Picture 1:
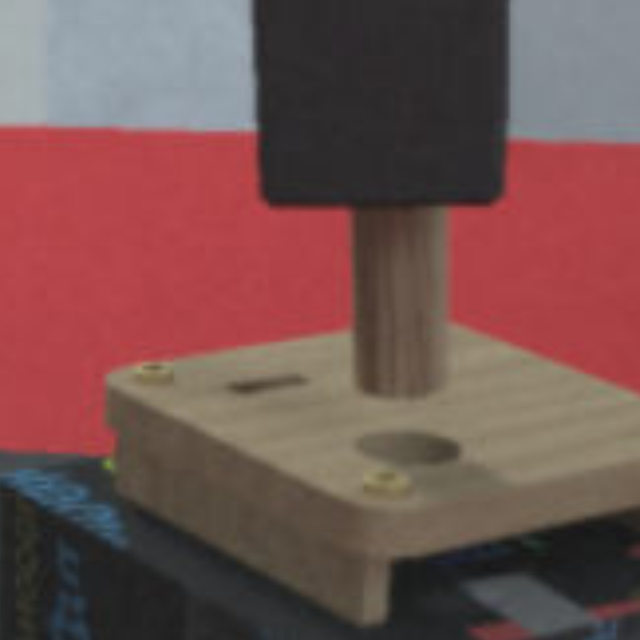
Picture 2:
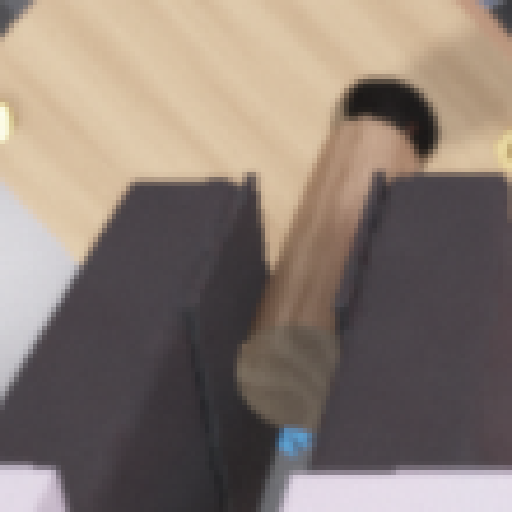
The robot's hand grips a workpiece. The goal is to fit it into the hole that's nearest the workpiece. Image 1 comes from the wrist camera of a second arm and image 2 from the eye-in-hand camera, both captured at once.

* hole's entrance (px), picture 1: (408, 447)
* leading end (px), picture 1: (401, 381)
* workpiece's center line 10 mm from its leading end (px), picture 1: (399, 289)
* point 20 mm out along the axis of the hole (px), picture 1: (421, 259)
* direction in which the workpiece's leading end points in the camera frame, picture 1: [0.06, 0.87, 0.49]
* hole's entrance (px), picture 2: (384, 129)
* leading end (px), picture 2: (367, 165)
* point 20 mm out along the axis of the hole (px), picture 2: (330, 203)
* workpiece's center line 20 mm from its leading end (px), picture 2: (336, 263)
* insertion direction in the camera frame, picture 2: [0.11, -0.31, 0.94]
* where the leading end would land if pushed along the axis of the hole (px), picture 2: (385, 141)
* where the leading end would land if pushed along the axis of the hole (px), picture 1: (396, 446)

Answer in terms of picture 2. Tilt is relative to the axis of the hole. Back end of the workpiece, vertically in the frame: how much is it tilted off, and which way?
4°, down

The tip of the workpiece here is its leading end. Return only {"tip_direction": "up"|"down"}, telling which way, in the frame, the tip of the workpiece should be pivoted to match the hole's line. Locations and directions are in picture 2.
{"tip_direction": "down"}

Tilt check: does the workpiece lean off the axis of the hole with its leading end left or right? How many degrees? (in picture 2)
left, 7°

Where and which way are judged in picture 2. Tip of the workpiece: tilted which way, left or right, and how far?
7° to the left

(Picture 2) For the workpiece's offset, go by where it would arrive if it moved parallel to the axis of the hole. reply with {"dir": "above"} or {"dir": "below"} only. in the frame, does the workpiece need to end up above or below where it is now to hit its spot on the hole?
{"dir": "above"}

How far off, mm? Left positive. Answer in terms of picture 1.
1.3 mm

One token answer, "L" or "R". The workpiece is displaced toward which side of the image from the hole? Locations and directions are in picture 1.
L
